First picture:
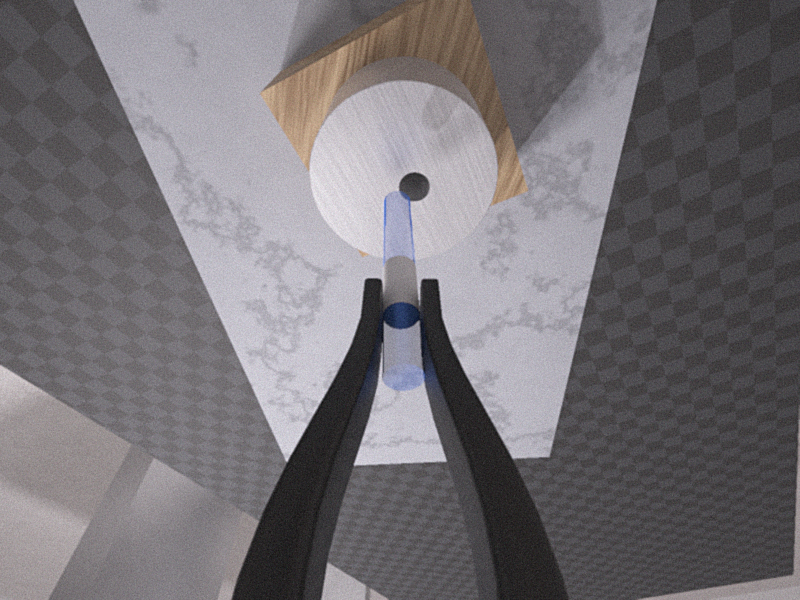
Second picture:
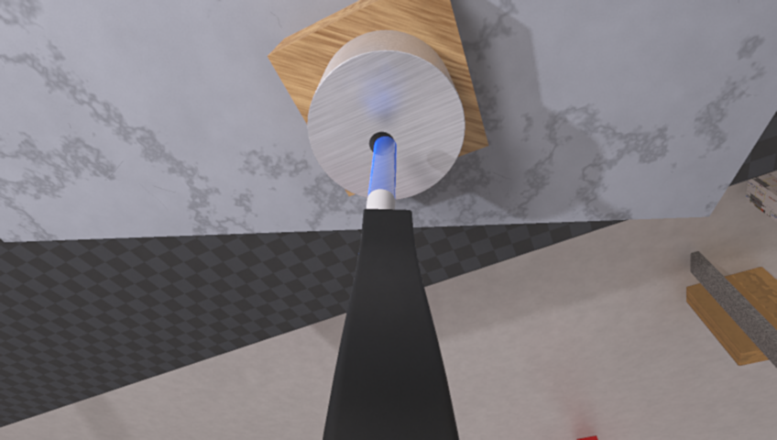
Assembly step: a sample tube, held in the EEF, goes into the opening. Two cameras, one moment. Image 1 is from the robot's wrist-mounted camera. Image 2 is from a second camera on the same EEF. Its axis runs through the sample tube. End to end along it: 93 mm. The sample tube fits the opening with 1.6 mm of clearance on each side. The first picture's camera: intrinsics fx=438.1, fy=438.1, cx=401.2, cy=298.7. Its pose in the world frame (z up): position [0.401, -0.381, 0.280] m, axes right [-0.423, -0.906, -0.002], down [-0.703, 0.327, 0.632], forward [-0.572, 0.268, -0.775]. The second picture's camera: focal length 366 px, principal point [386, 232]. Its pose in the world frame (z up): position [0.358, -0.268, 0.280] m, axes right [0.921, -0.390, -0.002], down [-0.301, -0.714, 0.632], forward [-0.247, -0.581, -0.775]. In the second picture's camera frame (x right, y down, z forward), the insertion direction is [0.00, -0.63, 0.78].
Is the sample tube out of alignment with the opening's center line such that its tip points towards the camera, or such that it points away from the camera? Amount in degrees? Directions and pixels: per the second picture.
2 degrees towards
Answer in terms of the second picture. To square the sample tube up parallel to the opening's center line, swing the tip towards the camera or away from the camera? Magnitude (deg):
2 degrees away
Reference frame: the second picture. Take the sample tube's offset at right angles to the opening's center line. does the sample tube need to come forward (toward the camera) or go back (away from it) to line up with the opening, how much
back, 7.7 mm
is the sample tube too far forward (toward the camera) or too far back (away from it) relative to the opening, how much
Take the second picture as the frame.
too far forward, 7.7 mm
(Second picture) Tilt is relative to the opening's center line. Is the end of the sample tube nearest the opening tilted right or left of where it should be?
right
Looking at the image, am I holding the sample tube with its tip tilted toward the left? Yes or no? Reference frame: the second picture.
No
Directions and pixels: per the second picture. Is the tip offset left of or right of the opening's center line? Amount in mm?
2.0 mm right
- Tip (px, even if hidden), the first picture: [396, 201]
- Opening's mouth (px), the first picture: [414, 187]
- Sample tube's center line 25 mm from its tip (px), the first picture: [398, 234]
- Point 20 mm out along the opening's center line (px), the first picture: [415, 207]
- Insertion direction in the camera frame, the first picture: [0.00, -0.63, 0.78]
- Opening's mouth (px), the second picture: [381, 143]
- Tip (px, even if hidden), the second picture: [385, 145]
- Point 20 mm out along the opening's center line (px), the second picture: [381, 161]
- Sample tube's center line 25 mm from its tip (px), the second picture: [383, 172]
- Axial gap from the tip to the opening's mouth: 18.2 mm
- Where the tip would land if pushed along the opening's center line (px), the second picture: [385, 130]
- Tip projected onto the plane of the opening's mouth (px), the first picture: [397, 183]
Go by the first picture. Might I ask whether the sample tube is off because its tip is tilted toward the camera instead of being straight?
Yes
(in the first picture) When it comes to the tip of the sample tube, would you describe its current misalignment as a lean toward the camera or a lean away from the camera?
Toward
